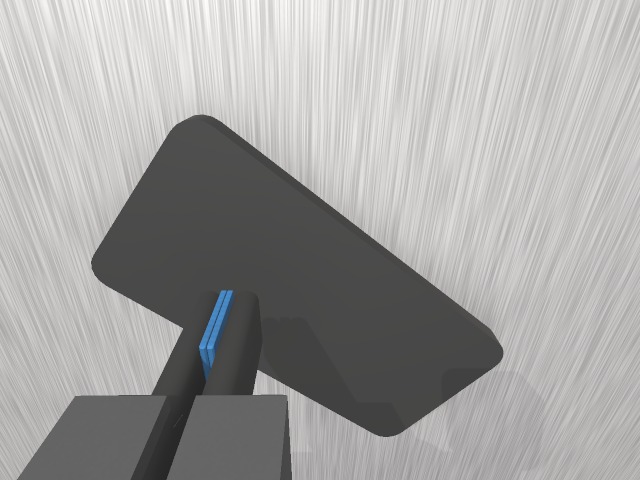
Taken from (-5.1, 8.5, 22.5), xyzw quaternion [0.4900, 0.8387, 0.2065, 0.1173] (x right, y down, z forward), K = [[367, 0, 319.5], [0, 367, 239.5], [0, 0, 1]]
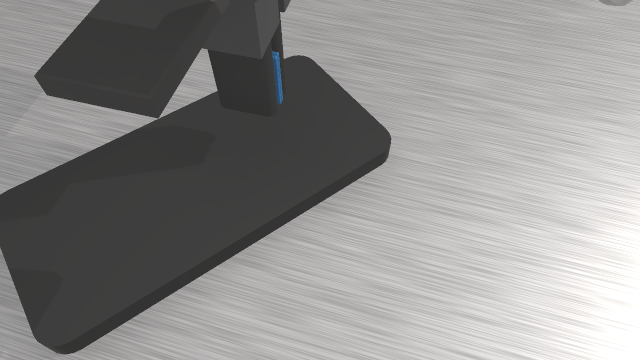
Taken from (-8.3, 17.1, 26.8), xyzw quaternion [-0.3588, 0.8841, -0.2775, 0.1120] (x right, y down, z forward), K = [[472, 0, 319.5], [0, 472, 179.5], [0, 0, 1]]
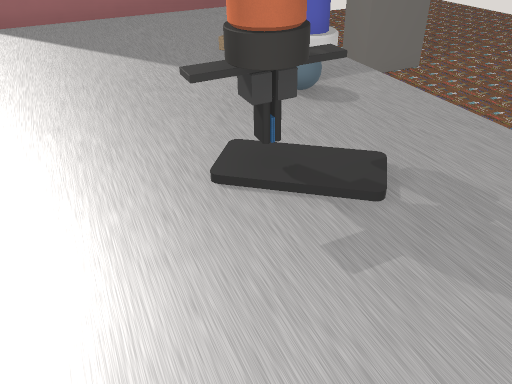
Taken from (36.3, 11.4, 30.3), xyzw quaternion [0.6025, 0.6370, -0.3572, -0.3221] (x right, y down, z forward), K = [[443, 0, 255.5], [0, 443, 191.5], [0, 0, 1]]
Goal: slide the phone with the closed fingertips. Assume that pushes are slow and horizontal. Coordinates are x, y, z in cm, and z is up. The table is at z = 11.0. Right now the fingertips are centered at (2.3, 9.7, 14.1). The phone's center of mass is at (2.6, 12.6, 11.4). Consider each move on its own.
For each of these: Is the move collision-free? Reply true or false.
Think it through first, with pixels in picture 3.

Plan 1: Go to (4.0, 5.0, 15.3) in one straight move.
Path of the gripper's tip: (267, 137) to (207, 133)
Height above the table: 3.1 cm to 4.3 cm
Nothing is in the way.
Answer: true

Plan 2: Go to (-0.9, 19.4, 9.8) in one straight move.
Path of the gripper's tip: (267, 137) to (371, 165)
Height above the table: 3.1 cm to -1.2 cm
After 5.7 cm, a finger hits the phone at (316, 148).
Answer: false

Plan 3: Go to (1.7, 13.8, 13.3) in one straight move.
Path of the gripper's tip: (267, 137) to (315, 143)
Height above the table: 3.1 cm to 2.3 cm
Nothing is in the way.
Answer: true

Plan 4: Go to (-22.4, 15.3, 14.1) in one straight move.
Path of the gripper's tip: (267, 137) to (318, 56)
Height above the table: 3.1 cm to 3.1 cm
After 17.8 cm, a finger hits the ball at (307, 70).
Answer: false
